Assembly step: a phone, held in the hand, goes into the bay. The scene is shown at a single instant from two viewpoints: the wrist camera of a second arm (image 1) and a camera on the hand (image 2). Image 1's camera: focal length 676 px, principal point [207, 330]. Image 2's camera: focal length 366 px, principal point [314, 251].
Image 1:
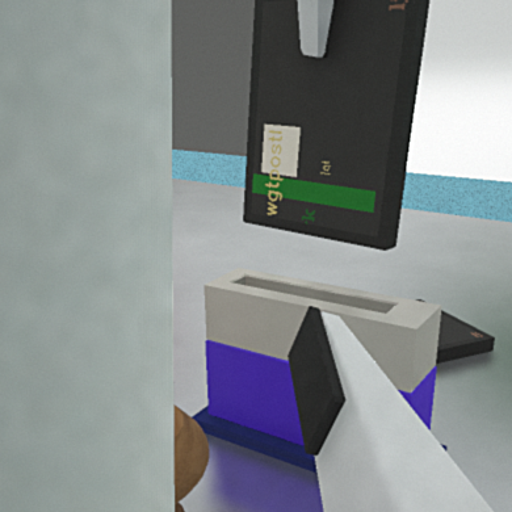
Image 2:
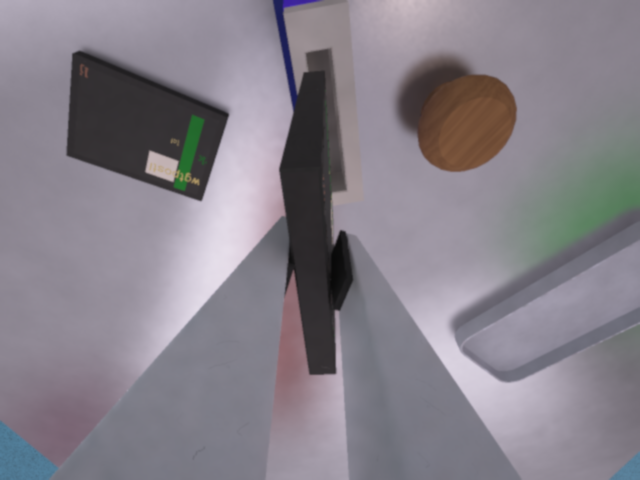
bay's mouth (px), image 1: [309, 292]
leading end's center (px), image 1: [314, 234]
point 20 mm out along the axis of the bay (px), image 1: [310, 247]
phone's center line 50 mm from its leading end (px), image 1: [326, 112]
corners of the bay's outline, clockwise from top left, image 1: [231, 281], [245, 274], [396, 303], [385, 312]
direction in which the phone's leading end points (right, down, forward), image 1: [-0.03, 0.93, 0.36]
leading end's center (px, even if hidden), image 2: [320, 153]
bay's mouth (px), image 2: [328, 130]
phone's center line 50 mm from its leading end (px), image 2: [317, 206]
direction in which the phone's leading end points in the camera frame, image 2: [0.03, -0.60, 0.80]
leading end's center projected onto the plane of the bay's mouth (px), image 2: [317, 134]
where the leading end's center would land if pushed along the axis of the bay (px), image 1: [313, 287]
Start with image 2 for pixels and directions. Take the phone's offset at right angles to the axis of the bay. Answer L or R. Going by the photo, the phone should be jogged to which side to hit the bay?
R
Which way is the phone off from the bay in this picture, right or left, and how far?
Left, 6 mm
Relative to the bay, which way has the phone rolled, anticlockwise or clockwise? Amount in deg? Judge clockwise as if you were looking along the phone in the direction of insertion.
clockwise, 4°
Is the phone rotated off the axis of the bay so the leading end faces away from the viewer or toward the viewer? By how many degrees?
away, 2°
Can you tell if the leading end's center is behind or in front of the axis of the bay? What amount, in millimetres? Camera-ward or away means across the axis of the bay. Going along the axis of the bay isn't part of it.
behind, 1 mm
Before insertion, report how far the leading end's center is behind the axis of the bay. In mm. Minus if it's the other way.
+1
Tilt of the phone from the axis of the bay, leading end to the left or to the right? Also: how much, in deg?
right, 5°
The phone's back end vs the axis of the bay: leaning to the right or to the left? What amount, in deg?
left, 5°
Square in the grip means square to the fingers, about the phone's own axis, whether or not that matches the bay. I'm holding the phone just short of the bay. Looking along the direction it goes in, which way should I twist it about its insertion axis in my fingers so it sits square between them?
Clockwise
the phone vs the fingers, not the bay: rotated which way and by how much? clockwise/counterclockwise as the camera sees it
counterclockwise, 21°
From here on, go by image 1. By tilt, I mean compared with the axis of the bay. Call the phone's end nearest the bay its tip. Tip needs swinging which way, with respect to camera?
Away from the camera.
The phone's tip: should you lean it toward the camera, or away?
away
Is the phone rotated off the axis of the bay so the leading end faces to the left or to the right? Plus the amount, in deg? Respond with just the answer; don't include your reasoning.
left, 4°
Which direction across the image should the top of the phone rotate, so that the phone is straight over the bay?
Left
